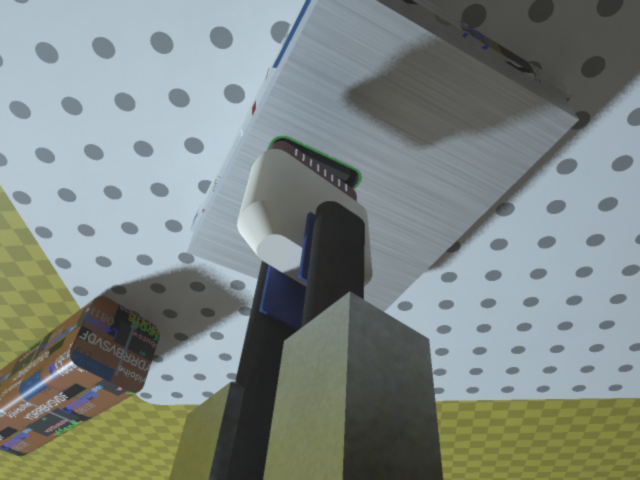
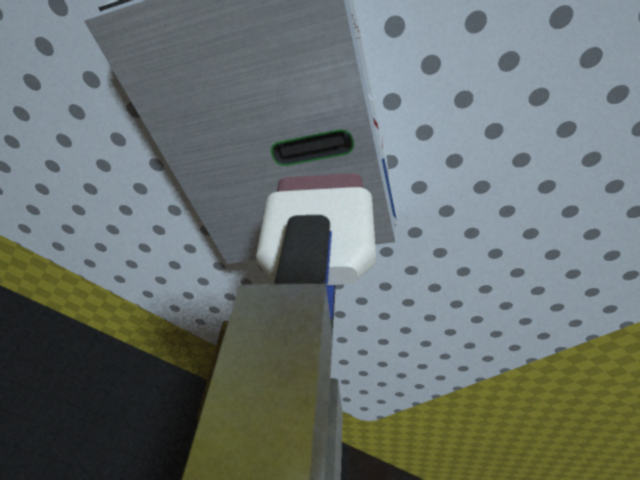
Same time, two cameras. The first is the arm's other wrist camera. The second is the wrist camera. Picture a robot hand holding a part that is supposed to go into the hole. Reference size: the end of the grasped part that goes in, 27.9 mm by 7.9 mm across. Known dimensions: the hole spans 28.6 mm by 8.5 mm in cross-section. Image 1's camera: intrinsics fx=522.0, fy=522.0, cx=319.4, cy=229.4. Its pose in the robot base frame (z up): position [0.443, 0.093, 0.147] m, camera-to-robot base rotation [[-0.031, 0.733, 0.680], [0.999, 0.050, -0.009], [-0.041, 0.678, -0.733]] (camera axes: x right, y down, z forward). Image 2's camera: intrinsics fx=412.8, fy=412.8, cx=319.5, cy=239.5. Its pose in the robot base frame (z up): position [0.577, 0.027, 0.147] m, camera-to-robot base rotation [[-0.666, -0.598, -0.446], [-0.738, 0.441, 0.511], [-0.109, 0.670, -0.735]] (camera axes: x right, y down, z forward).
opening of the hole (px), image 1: (315, 165)
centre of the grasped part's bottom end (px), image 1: (312, 176)
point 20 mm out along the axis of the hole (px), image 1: (311, 208)
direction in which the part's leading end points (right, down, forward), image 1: [0.03, -0.59, 0.81]
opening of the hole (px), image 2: (311, 148)
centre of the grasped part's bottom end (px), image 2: (320, 184)
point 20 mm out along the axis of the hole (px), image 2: (303, 180)
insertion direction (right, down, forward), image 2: [0.11, -0.67, 0.73]
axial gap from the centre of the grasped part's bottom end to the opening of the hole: 14 mm
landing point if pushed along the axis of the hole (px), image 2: (324, 161)
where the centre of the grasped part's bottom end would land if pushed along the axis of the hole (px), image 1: (315, 146)
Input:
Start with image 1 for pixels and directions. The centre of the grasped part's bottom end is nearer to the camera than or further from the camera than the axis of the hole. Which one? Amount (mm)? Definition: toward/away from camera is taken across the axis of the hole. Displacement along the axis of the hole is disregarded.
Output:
nearer, 7 mm
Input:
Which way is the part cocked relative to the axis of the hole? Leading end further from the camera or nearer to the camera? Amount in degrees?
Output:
further, 7°
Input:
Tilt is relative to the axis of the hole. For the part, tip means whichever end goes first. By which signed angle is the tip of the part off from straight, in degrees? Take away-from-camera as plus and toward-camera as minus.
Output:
+7°
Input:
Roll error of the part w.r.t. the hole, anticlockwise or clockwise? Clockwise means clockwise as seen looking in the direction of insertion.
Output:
clockwise
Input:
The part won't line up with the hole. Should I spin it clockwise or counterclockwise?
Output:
Spin it 10° counterclockwise.
